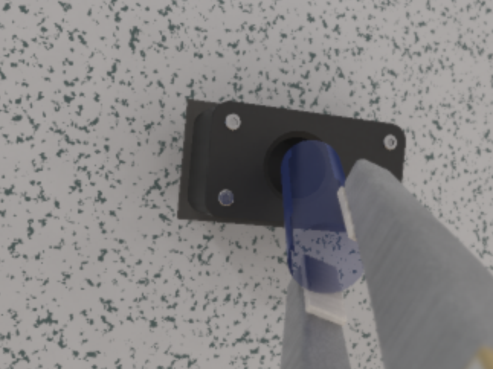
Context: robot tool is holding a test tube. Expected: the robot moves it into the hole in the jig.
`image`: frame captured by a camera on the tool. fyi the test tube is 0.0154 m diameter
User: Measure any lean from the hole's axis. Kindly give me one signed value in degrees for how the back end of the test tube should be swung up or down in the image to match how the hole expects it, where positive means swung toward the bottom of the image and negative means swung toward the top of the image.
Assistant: -20°
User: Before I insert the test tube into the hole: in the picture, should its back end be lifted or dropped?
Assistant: Lifted
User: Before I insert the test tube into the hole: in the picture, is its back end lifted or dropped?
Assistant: Dropped
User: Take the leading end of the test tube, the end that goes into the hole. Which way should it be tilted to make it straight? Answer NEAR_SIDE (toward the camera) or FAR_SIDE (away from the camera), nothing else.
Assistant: NEAR_SIDE
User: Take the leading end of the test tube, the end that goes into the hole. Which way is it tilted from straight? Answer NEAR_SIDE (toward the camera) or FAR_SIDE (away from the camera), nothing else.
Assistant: FAR_SIDE
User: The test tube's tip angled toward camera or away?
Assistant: away
